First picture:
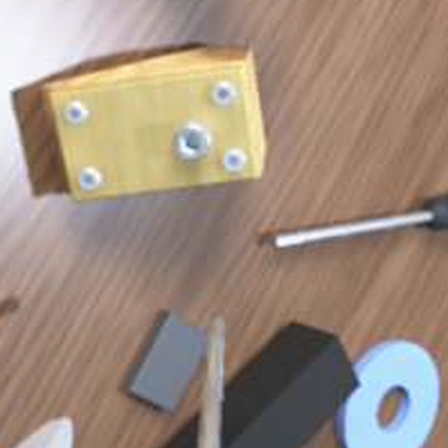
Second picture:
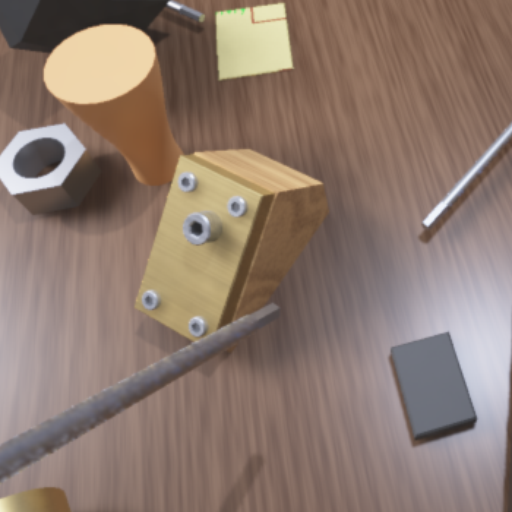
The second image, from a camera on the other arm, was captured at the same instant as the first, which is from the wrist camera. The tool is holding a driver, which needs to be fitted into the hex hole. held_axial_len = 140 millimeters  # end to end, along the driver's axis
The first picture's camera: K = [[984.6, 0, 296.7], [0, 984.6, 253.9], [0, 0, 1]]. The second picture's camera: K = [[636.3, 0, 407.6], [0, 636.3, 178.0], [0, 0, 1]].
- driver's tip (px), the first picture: (216, 323)
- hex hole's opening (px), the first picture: (191, 143)
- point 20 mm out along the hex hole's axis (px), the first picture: (182, 164)
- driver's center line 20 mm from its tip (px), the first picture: (213, 364)
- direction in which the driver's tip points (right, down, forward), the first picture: [-0.05, -0.37, 0.93]
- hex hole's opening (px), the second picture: (195, 229)
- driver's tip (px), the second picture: (273, 311)
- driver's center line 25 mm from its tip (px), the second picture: (207, 348)
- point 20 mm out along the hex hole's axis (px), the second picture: (141, 242)
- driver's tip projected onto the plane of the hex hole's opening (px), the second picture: (319, 286)
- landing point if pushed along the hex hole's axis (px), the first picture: (222, 287)

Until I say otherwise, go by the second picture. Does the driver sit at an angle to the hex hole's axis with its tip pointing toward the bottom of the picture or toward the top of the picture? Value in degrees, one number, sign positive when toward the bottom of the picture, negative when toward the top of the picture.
0

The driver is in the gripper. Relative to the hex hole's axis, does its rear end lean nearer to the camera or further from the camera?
nearer

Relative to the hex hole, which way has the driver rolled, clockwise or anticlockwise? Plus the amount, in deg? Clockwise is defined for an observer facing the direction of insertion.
Can't tell exactly from this view: probably between 21° clockwise and 7° anticlockwise. A closer look or another angle would help.

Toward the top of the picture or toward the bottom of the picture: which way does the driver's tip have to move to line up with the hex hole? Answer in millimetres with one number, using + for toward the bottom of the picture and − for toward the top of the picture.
-24.3

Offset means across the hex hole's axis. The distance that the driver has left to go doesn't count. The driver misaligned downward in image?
Yes

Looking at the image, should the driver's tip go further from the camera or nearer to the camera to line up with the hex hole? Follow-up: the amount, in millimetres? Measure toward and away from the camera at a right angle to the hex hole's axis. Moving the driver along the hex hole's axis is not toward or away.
further, 29.0 mm

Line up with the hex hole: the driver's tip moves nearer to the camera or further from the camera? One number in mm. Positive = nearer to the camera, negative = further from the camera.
-29.0

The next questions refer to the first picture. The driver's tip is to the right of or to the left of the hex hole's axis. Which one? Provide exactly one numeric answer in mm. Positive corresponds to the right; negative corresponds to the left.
17.1
